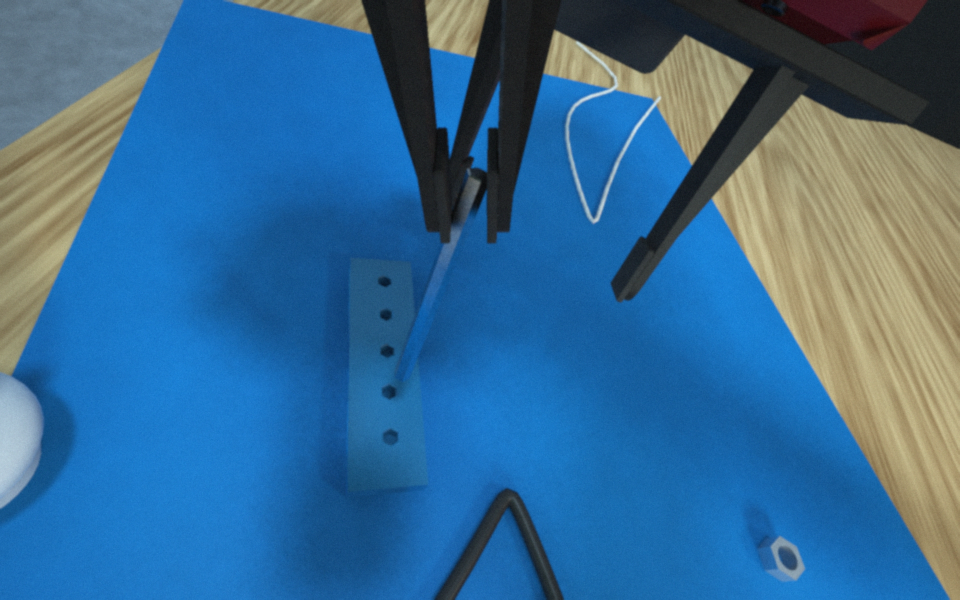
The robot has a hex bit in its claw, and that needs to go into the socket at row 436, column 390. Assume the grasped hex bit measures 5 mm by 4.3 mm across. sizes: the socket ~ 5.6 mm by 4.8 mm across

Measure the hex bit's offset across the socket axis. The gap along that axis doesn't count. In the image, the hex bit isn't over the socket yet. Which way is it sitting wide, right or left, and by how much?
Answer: Left, 3.9 mm
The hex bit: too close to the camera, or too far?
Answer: Too far
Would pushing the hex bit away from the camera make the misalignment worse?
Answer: Yes
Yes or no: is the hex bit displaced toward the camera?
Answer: No
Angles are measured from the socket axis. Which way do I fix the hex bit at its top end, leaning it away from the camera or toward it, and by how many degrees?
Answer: Toward the camera, 8.1°
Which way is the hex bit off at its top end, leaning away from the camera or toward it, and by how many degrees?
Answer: Away from the camera, 8.1°
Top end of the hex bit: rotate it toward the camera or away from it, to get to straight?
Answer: Toward
